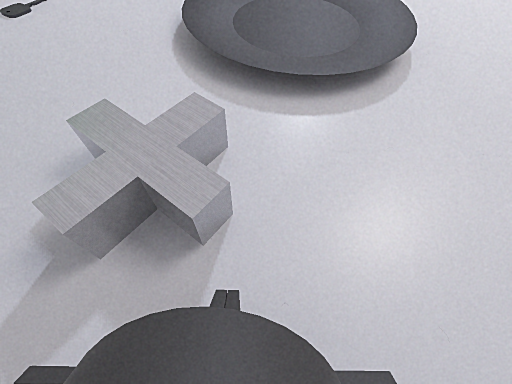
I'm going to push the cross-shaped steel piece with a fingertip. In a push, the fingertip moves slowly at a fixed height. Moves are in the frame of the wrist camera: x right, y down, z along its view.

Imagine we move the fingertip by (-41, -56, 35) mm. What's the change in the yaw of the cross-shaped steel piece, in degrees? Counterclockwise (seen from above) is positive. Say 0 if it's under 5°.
13
